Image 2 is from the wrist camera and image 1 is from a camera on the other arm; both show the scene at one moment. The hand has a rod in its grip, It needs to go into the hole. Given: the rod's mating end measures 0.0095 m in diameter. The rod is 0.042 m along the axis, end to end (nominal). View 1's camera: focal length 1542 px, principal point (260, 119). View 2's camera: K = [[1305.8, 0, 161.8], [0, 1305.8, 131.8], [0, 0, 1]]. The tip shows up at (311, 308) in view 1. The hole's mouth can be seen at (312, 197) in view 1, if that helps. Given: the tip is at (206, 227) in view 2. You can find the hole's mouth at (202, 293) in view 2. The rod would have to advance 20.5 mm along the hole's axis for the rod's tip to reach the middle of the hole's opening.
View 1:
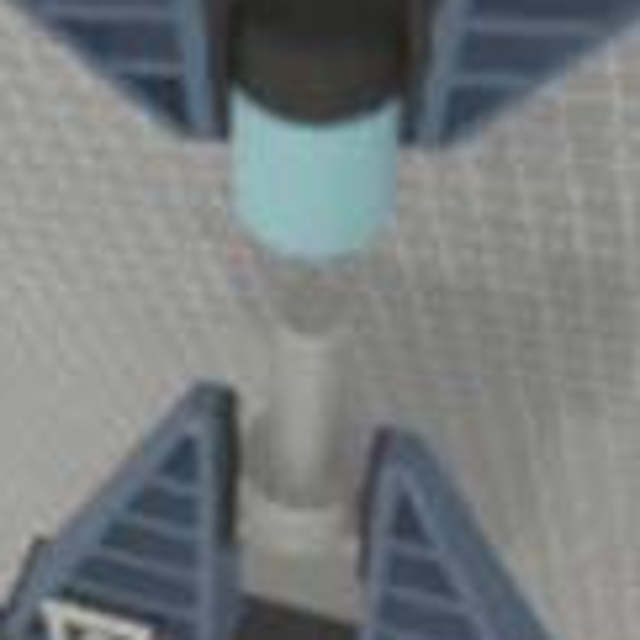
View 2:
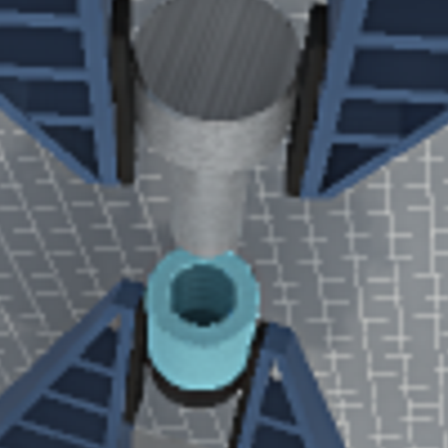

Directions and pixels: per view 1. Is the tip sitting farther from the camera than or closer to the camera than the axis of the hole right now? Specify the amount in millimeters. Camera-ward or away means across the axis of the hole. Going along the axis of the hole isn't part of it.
0.8 mm farther
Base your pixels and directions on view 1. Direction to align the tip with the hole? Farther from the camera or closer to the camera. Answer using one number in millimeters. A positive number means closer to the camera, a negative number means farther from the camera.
+0.8
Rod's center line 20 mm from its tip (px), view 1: (307, 406)
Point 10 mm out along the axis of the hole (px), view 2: (204, 265)
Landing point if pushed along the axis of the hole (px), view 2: (202, 288)
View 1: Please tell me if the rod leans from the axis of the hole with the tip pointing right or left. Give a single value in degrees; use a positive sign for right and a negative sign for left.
0
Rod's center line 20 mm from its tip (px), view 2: (210, 154)
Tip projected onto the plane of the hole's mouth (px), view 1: (315, 191)
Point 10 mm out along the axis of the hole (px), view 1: (310, 256)
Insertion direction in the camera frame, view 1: [0.00, -0.70, -0.72]
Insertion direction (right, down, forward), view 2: [0.00, 0.50, 0.87]
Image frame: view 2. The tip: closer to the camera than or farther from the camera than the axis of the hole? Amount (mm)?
0.9 mm farther
